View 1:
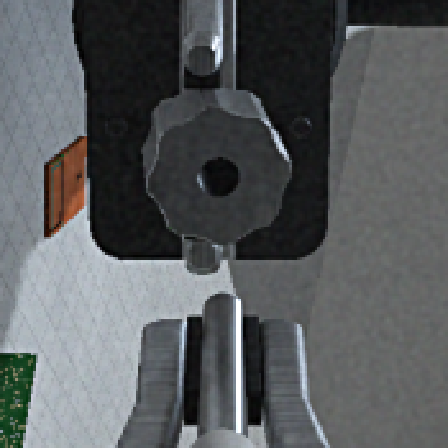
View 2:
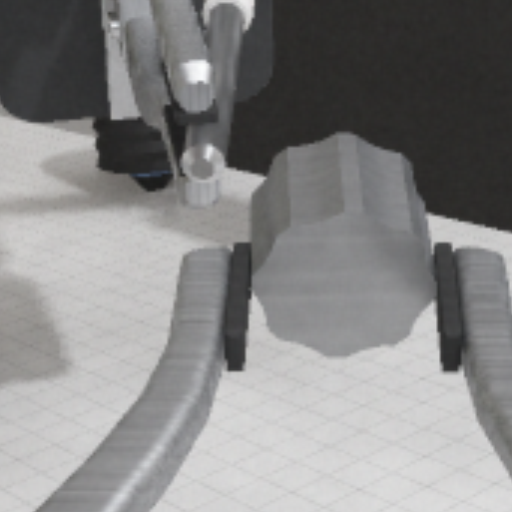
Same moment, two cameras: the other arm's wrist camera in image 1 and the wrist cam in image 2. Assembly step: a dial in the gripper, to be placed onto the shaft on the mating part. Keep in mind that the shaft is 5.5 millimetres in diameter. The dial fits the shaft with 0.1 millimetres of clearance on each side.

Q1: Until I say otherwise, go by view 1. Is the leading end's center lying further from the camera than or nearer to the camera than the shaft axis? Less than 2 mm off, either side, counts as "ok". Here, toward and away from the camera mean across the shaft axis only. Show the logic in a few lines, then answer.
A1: View 1: leading end at (219, 177), shaft at (222, 308)
View 2: leading end at (337, 204), shaft at (202, 168)
Let g be the gap along the axis, d the offset away from view 1's camera, and s the offset to the right in view 1
s ≈ -0.6 mm
In view 1 it looks 18.2 mm out along the axis: 0.34 g - 0.94 d = 18.2
In view 2 it looks 1.7 mm out along the axis: 0.5 g + 0.16 d - 0.85 s = 1.7
Solving: g = 7.7 mm, d = -16.6 mm
=> nearer

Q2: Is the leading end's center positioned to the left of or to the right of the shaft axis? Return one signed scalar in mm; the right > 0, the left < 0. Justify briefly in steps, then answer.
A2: Leading end at (219, 177), shaft at (222, 308)
Gap along the axis ≈ 7.7 mm
Pushed straight on, it lands at (219, 191)
Its miss has a component of 4.1 px to the left
Scale that way ≈ 7.34 px/mm
Offset = 4.1 / 7.34 = 0.6 mm
=> -0.6
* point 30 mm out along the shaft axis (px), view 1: (222, 244)
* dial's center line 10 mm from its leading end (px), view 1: (213, 157)
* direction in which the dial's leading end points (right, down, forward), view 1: [0.09, 0.33, -0.94]
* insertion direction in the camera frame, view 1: [0.00, 0.28, -0.96]
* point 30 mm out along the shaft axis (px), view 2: (179, 309)
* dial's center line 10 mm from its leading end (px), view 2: (341, 256)
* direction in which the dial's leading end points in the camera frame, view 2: [-0.02, -0.55, 0.83]
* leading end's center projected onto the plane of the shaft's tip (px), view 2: (337, 172)
